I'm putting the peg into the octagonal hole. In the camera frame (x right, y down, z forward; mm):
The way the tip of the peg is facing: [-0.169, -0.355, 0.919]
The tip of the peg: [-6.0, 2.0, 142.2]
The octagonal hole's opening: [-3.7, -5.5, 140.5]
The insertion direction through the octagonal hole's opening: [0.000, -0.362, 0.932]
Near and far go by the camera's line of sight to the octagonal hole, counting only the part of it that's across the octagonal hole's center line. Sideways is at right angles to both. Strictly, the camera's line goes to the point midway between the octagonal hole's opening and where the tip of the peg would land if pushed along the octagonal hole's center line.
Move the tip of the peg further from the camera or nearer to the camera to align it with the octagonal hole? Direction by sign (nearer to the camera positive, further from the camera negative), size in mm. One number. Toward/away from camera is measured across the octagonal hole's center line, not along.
7.8
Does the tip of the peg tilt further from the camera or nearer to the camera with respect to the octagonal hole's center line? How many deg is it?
1 deg further
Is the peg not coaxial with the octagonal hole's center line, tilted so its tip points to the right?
No
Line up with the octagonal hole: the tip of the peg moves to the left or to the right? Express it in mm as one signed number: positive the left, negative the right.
-1.5
